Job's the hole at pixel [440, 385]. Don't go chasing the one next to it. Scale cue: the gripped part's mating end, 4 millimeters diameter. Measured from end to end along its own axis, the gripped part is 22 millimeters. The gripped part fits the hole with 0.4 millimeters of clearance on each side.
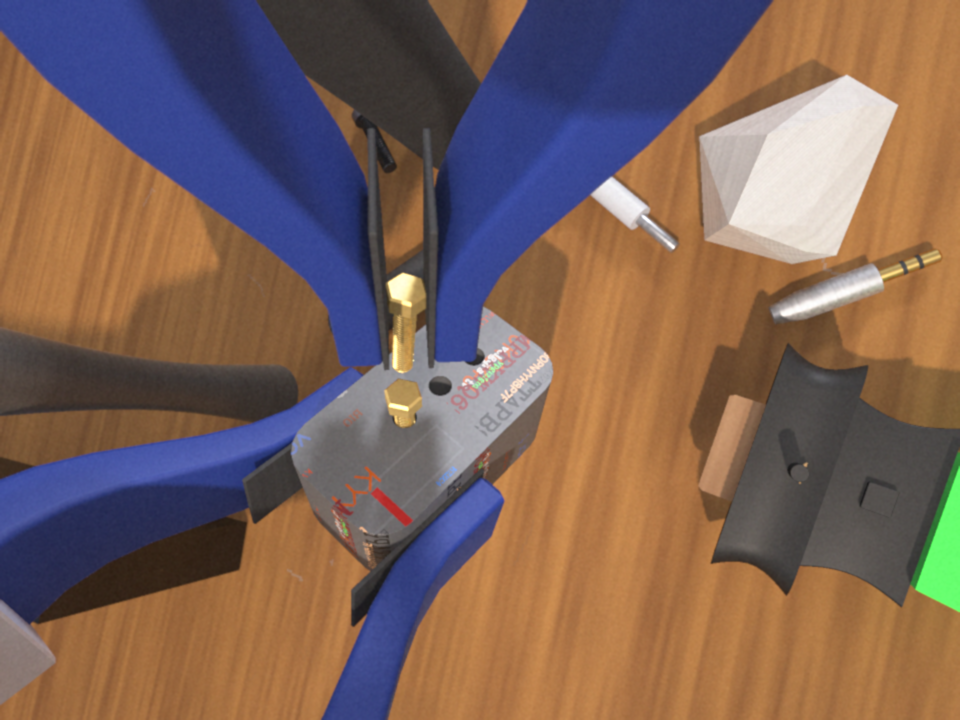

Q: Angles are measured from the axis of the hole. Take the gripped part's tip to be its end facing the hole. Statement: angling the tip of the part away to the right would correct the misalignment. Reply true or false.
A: true

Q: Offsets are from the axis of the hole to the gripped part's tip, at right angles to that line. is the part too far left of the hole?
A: yes
